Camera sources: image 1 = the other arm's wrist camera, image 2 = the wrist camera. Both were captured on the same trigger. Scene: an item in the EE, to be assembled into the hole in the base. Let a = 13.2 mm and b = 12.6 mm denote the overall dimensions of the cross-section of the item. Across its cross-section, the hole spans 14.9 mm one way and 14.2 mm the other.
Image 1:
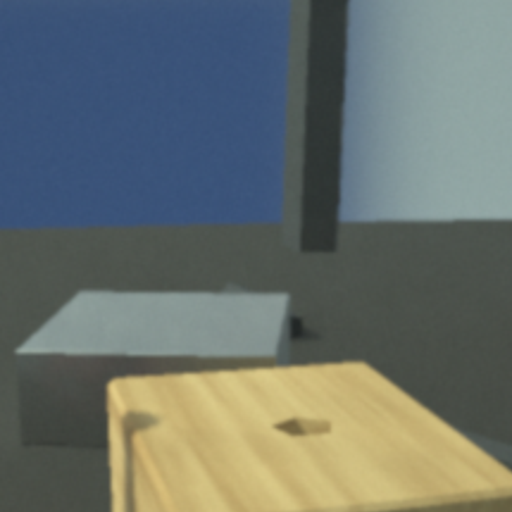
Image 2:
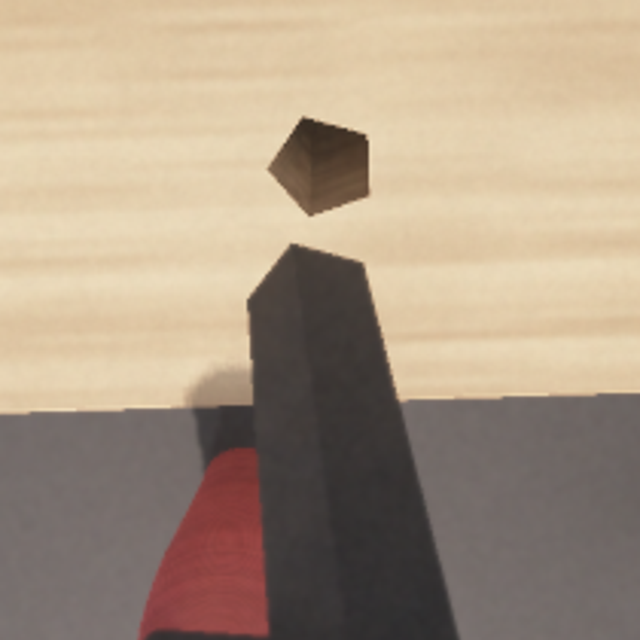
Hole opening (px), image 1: (304, 426)
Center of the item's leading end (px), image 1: (312, 246)
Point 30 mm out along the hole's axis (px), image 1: (304, 300)
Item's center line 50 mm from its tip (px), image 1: (321, 23)
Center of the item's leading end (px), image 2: (311, 297)
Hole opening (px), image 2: (323, 167)
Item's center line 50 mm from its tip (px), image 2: (361, 606)
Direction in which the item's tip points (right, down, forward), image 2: [-0.12, -0.48, 0.87]
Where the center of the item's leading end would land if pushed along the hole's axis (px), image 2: (320, 155)
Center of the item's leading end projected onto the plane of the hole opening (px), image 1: (311, 425)
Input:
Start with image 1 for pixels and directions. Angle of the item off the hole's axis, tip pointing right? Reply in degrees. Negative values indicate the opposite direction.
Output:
-2
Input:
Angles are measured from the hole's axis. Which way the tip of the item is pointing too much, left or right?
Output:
It points too much to the left.
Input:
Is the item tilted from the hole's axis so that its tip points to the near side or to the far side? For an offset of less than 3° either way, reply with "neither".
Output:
Far side
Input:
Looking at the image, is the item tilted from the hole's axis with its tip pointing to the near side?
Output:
No
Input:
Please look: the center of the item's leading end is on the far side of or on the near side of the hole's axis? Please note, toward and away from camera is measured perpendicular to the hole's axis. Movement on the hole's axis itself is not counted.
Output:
Far side
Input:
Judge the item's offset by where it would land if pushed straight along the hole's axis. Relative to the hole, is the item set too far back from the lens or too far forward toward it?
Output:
Too far back from the lens, 0.8 mm.
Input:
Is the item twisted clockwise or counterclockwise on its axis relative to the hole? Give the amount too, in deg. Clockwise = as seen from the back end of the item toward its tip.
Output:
Clockwise, 3°
